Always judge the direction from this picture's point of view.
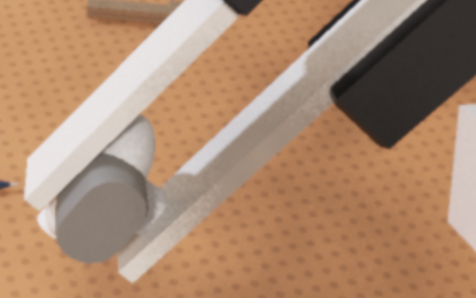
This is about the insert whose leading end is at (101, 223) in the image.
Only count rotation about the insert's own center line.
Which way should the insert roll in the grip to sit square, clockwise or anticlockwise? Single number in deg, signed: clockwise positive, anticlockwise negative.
5

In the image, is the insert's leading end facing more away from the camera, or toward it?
toward
